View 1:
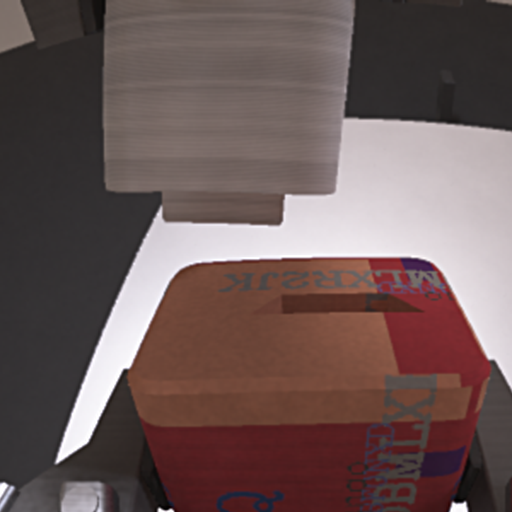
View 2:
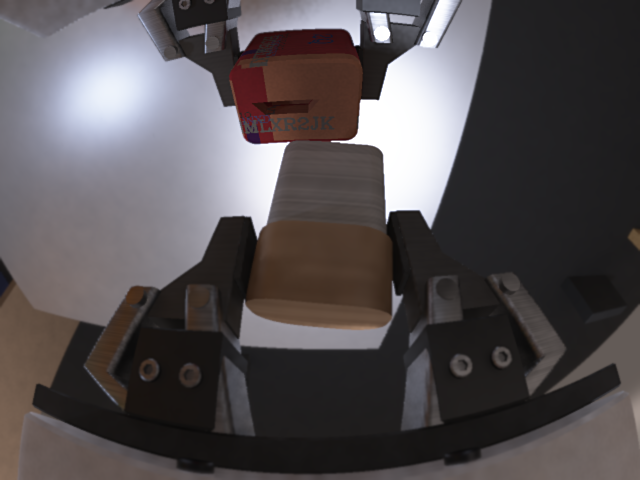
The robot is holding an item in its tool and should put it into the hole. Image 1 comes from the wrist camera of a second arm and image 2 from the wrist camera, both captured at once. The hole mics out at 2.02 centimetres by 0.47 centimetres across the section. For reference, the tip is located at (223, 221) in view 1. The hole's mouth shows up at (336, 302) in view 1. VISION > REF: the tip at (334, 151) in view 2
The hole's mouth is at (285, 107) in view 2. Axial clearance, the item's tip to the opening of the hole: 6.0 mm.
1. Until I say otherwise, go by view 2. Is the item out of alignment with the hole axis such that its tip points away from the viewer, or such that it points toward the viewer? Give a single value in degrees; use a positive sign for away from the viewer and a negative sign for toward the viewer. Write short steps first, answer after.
If it were straight, the item would be seen about 39° from end-on
It's seen about 45° from end-on
Its rear end leans 45 - 39 = 6° away from the viewer, so its tip points toward the viewer
Final answer: -6
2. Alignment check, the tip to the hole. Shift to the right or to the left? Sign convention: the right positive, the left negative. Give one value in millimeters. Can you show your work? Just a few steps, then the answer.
Tip at (334, 151), hole at (285, 107)
Gap along the axis ≈ 6.0 mm
Pushed straight in, it lands at (334, 140)
Its miss has a component of 49.7 px to the right
Scale that way ≈ 3.24 px/mm
Offset = 49.7 / 3.24 = 15.3 mm
Final answer: -15.3
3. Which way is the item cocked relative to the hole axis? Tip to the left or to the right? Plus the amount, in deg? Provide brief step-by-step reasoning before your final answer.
Tip at (334, 151)
50 mm back along its center line: (318, 314)
If it were straight, that would be at (342, 309)
The difference has a component of 21.7 px to the left
At about 4.62 px/mm, that's 21.7 / 4.62 = 4.7 mm
Its rear end leans asin(4.7 / 50) = 5° that way, so its tip points to the right
Final answer: Right, 5°
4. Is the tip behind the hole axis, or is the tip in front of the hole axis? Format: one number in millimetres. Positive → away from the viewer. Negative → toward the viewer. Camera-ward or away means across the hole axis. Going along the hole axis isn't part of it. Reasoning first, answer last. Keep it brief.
View 2: tip at (334, 151), hole at (285, 107)
View 1: tip at (223, 221), hole at (336, 302)
Let g be the gap along the axis, d the offset away from view 2's camera, and s the offset to the right in view 2
s ≈ 15.4 mm
In view 2 it looks 10.9 mm out along the axis: 0.51 g + 0.85 d - 0.15 s = 10.9
In view 1 it looks 11.1 mm out along the axis: 0.87 g + 0.48 d + 0.01 s = 11.1
Solving: g = 6.0 mm, d = 11.9 mm
Final answer: 11.9
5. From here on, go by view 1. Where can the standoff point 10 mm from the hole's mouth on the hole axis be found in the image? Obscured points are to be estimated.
(336, 222)
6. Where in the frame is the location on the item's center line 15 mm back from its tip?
(226, 111)
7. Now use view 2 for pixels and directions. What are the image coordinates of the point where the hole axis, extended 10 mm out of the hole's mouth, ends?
(282, 125)
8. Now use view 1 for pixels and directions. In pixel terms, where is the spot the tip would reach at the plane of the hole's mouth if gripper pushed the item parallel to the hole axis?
(227, 261)
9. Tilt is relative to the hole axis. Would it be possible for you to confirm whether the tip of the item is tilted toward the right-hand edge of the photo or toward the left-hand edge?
It is tilted toward the left-hand edge.
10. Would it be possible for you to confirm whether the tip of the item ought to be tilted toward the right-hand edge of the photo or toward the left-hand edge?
It ought to be tilted toward the right-hand edge.
